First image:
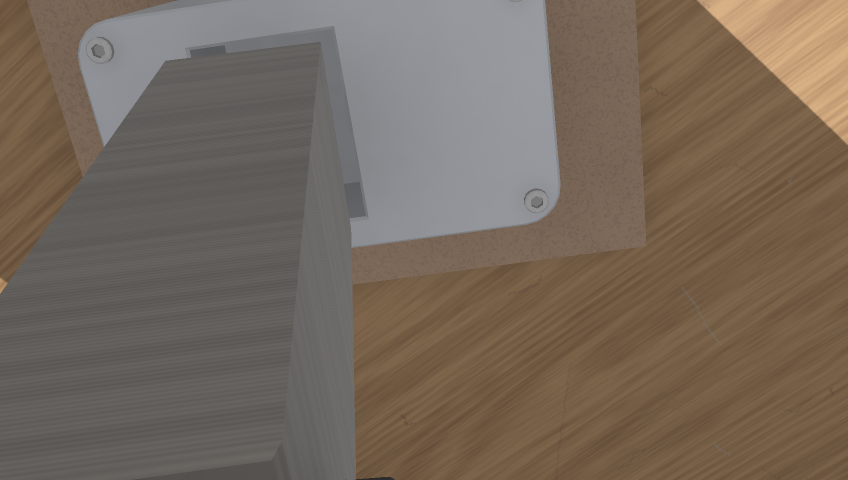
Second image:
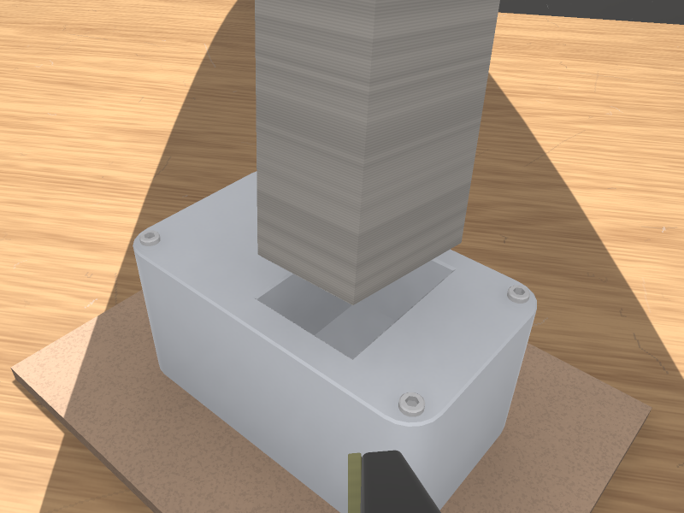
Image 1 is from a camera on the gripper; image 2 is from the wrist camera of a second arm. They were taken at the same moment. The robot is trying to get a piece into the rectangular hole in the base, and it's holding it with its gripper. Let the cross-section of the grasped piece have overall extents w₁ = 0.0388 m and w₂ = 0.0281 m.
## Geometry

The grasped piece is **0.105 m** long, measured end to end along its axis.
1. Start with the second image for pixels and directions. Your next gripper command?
Tilt the piece's tail end 9° closer to the camera, pivoting on its leading end. Turn it 2° counterclockwise, as seen from its tail end. Move the piece 0.7 mm left and 1.1 mm farther from the camera. Then guide it straight in.
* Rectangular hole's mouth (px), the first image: [280, 137]
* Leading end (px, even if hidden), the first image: [264, 148]
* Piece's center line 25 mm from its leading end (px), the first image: [251, 205]
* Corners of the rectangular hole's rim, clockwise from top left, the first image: [188, 50], [331, 29], [365, 217], [234, 234]
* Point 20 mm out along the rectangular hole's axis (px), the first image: [261, 163]
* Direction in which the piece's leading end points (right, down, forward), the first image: [-0.09, -0.48, 0.87]
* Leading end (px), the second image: [362, 251]
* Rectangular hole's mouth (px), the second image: [357, 282]
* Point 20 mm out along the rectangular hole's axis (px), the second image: [361, 213]
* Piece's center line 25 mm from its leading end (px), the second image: [370, 147]
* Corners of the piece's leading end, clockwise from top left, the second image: [262, 257], [370, 210], [456, 245], [352, 305]
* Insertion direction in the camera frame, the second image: [-0.02, 0.79, 0.62]
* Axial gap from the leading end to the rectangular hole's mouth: 10.3 mm
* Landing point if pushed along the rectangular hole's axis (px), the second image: [360, 285]
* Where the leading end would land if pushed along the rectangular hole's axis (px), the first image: [274, 136]
